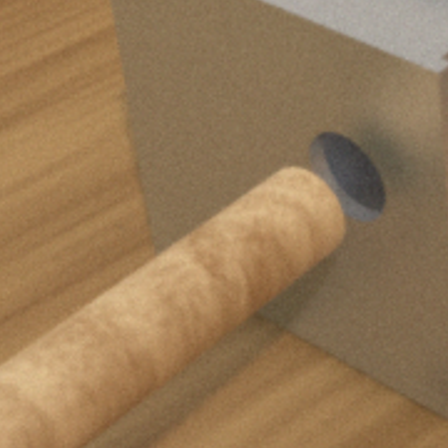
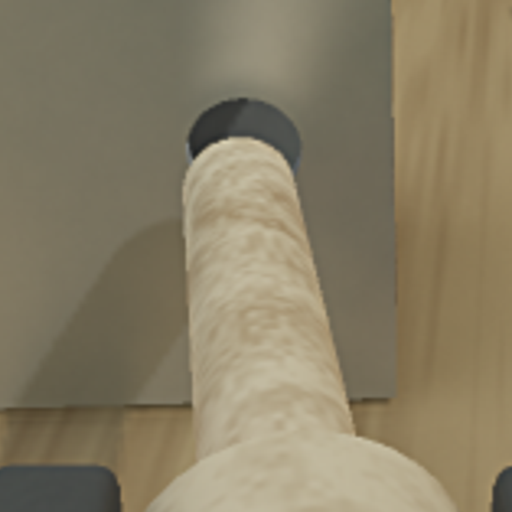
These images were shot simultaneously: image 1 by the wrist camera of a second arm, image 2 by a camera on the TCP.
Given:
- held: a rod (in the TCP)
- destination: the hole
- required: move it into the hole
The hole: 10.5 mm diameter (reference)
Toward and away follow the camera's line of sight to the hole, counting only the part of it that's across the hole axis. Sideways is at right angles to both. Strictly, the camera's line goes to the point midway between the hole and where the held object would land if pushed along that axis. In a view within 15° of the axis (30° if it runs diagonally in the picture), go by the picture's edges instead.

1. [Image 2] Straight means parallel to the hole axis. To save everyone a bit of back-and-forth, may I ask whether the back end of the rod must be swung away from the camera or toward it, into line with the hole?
Away
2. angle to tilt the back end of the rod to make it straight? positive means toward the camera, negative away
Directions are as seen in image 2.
-7°
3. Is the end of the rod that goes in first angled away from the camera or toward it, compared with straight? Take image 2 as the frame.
away
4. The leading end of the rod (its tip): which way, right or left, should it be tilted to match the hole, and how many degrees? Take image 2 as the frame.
Right, 5°
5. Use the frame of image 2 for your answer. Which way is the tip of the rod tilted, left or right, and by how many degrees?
Left, 5 degrees
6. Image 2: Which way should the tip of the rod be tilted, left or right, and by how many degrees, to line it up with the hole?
Right, 5 degrees
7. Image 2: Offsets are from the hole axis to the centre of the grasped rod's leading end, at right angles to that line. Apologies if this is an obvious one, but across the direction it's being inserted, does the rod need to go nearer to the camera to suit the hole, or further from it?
nearer
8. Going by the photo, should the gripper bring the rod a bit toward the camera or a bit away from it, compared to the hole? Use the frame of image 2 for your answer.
A bit toward the camera, 1 mm.
